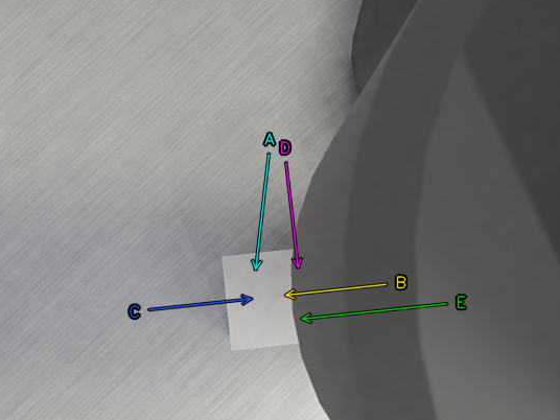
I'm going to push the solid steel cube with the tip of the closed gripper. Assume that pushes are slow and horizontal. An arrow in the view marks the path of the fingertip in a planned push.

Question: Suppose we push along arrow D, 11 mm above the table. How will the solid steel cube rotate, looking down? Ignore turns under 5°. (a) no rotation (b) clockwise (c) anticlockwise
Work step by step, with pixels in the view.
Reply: The push goes from (285, 162) to (298, 267).
In the view, it goes mostly down.
The center of mass is at (270, 297).
The push's line passes right of the center of mass.
Pushing down, right of the center of mass, turns it clockwise.
Answer: b
